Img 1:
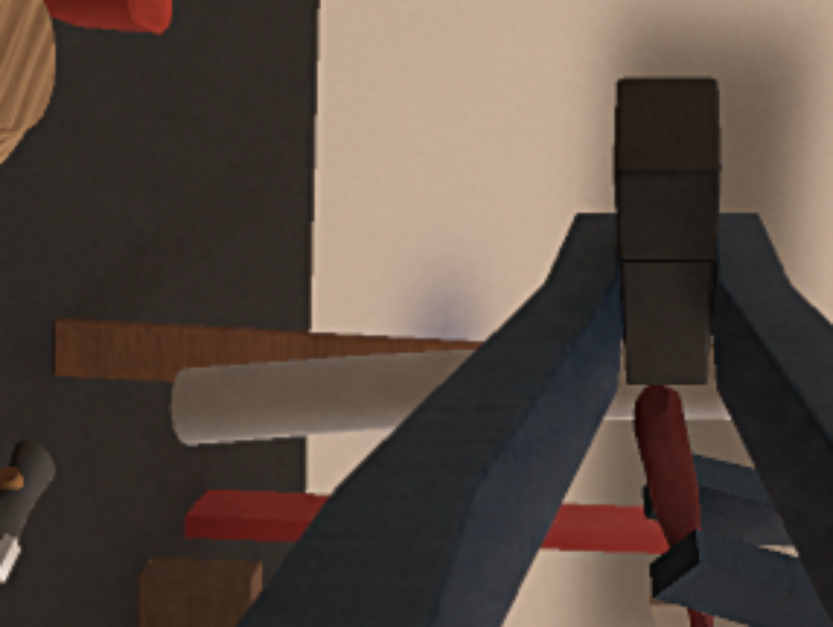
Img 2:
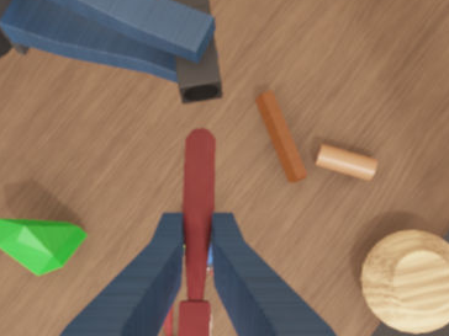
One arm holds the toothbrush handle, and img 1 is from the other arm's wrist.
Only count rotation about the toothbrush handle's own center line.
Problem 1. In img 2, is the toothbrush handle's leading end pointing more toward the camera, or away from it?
Away
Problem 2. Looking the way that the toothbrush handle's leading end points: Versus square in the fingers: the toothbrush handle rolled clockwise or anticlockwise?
Anticlockwise
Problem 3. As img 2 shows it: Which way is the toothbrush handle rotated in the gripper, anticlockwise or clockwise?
Anticlockwise
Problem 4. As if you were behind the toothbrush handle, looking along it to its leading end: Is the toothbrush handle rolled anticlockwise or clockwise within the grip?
Anticlockwise
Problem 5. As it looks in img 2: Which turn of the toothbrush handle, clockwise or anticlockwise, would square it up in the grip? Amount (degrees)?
Clockwise, 9°
